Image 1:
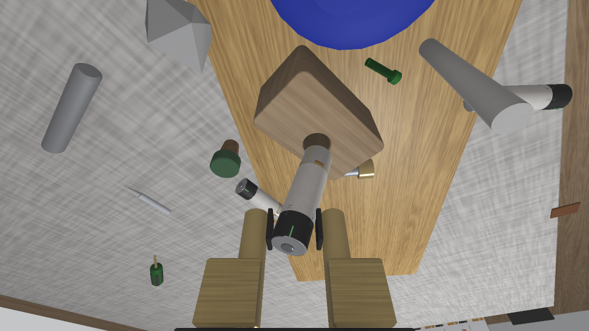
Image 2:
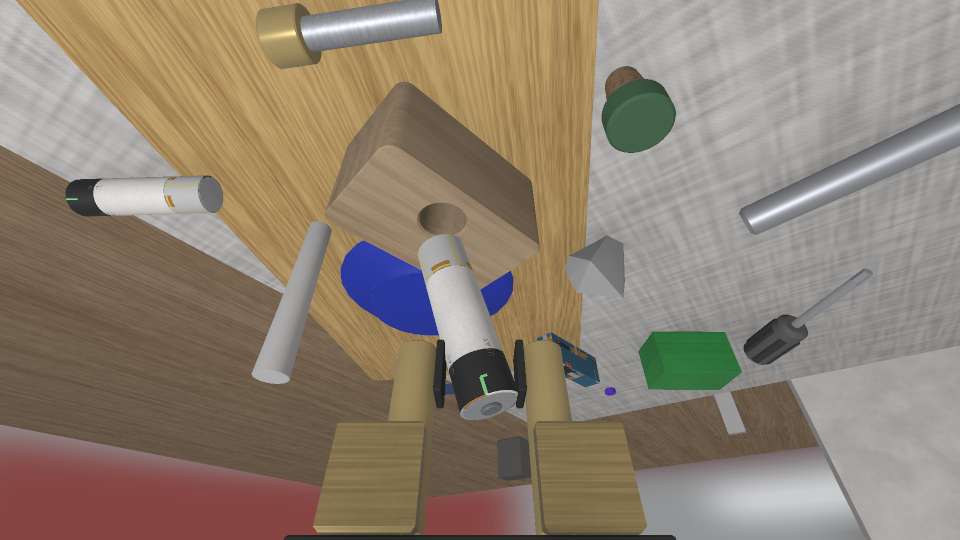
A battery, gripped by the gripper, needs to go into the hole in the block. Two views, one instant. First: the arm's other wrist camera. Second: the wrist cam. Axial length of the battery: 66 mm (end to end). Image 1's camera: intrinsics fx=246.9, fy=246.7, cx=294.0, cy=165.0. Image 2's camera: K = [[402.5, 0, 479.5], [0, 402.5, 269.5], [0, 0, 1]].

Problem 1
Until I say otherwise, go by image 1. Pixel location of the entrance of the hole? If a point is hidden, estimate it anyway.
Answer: (316, 145)

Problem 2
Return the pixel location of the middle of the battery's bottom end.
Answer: (318, 155)

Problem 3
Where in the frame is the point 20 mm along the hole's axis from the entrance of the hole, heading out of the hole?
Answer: (318, 164)

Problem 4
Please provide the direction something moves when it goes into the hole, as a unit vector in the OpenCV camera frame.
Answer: [0.00, -0.68, 0.73]

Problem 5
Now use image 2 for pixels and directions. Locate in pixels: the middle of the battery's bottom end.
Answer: (440, 250)

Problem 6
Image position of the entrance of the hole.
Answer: (442, 221)

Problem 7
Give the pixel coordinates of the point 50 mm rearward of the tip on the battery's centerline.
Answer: (476, 362)

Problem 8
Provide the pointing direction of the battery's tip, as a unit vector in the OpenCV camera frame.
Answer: [-0.28, -0.73, 0.62]

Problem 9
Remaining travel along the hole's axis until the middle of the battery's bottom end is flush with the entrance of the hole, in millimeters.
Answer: 13.9 mm

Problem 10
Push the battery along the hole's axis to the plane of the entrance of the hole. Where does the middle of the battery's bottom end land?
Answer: (442, 225)

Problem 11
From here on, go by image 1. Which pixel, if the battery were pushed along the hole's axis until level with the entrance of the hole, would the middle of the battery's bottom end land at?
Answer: (316, 142)

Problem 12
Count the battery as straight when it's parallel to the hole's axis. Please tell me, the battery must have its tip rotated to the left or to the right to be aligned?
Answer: To the left.

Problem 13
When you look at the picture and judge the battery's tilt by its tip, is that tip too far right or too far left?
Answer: The tip is too far right.

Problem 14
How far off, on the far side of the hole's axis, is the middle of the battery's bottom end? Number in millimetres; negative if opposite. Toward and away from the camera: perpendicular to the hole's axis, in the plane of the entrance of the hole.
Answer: -2.0
